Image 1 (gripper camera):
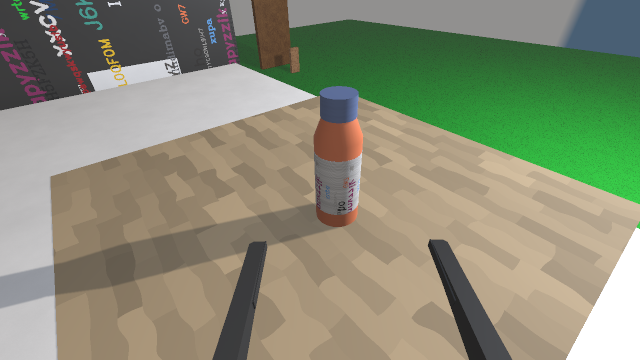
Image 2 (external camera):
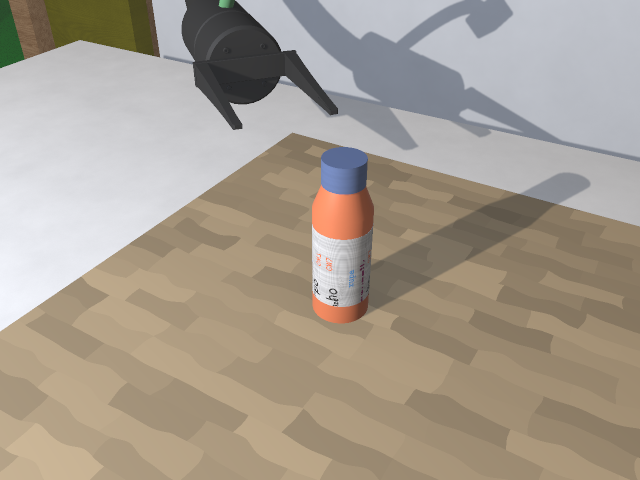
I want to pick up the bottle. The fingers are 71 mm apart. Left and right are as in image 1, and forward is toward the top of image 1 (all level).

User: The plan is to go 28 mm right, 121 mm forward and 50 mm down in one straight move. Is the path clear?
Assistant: No
